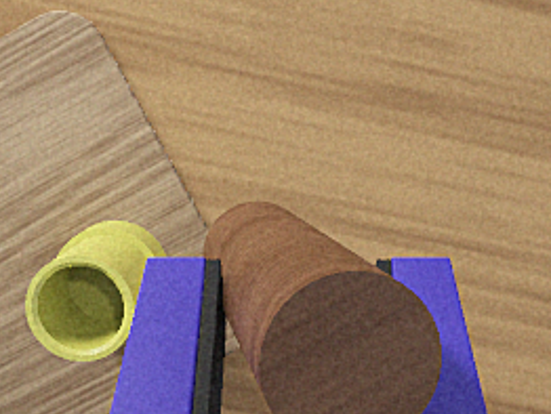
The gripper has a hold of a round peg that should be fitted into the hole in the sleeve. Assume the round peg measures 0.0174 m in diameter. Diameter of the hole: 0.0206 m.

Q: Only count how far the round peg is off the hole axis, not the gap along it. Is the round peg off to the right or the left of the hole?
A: It's off to the right.
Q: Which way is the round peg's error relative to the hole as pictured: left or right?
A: Right
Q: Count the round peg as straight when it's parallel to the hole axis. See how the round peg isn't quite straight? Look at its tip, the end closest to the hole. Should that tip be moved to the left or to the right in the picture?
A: Right
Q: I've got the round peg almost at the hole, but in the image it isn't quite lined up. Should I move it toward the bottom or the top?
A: bottom
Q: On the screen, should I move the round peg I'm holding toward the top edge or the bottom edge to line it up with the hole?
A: bottom
